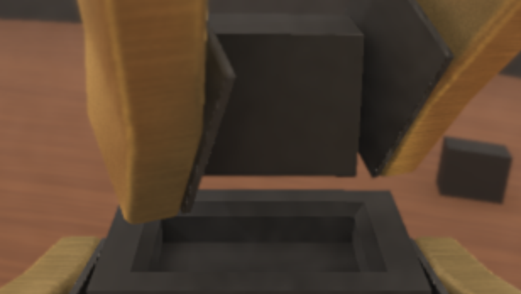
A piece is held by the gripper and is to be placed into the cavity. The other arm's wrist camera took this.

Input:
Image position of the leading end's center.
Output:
(262, 158)
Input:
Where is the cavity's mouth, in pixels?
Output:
(258, 233)
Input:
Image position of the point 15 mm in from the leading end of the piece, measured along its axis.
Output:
(262, 64)
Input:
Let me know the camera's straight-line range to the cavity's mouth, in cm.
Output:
12.3 cm
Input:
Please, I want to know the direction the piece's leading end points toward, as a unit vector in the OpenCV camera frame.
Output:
[0.00, 0.86, 0.51]
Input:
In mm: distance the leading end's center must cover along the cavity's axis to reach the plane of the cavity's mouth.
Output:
12 mm
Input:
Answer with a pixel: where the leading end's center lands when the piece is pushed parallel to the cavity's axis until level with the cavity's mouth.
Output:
(261, 226)
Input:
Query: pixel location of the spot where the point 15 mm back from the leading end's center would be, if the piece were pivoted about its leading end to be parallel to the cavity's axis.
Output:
(262, 64)
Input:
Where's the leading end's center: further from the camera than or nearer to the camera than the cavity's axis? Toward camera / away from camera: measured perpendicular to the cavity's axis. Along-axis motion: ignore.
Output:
further
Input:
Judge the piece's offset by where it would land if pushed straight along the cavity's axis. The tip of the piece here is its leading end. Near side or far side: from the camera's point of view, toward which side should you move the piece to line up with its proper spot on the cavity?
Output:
Near side
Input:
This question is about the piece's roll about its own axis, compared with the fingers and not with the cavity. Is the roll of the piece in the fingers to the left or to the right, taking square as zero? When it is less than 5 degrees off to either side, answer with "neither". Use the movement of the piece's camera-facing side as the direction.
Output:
left
